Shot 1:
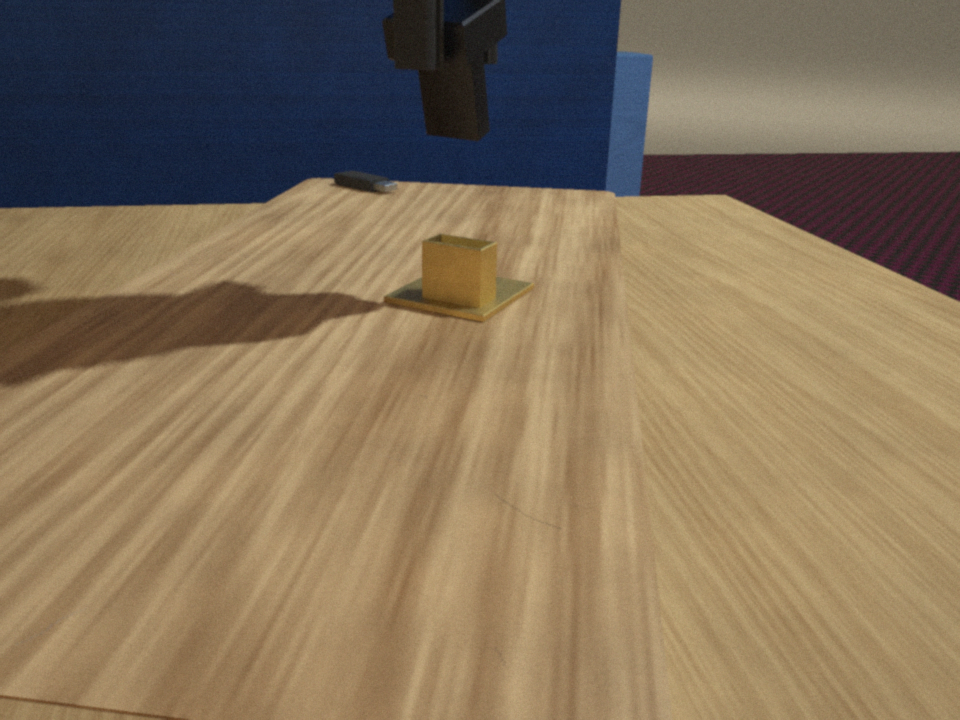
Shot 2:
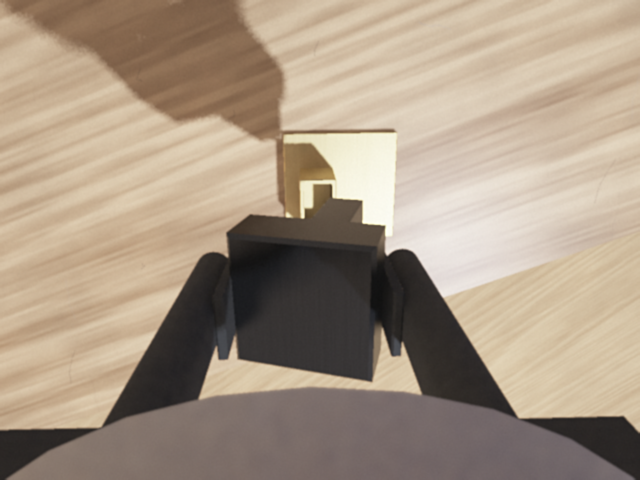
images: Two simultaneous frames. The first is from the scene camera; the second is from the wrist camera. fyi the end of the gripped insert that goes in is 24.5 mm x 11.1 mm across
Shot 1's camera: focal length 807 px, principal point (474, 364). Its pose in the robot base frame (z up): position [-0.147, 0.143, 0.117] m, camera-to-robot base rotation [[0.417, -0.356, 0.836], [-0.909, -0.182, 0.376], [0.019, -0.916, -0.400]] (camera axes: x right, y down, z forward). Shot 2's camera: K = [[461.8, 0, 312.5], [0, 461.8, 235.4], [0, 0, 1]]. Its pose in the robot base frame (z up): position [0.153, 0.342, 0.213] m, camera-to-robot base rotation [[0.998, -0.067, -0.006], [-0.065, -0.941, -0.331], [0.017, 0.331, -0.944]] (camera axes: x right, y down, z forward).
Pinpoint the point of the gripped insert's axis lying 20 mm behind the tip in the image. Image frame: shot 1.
(452, 84)
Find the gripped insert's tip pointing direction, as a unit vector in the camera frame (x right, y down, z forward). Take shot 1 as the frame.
[0.09, 0.77, 0.63]
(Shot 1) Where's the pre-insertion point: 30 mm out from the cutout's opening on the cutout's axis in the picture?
(460, 169)
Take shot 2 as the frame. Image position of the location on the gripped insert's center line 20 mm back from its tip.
(330, 259)
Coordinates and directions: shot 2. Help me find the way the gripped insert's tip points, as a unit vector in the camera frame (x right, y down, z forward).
[0.28, -0.35, 0.90]
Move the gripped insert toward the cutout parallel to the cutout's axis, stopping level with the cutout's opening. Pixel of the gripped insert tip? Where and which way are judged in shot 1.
(457, 235)
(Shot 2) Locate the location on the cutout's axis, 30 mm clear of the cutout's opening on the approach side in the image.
(320, 237)
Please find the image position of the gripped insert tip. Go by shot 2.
(345, 234)
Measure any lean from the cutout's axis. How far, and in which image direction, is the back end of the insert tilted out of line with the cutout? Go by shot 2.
17° to the left
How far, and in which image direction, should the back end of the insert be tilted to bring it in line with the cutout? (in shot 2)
17° to the right
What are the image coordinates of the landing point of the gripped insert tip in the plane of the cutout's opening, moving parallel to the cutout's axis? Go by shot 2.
(337, 200)
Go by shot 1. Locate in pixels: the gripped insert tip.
(458, 132)
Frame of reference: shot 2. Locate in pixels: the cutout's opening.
(318, 213)
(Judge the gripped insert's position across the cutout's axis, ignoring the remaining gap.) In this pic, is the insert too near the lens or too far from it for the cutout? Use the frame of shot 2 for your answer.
Too near
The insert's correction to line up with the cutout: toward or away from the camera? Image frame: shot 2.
Away
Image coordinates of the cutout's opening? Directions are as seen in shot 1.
(459, 241)
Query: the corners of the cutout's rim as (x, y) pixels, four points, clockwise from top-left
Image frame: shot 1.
(426, 240), (440, 234), (492, 242), (479, 248)
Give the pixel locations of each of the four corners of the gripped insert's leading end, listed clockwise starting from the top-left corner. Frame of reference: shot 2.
(329, 197), (363, 199), (362, 270), (329, 267)
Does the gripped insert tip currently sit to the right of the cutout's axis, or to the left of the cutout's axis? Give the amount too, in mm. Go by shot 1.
left, 1.1 mm
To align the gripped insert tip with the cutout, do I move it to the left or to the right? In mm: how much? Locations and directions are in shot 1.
right, 1.1 mm
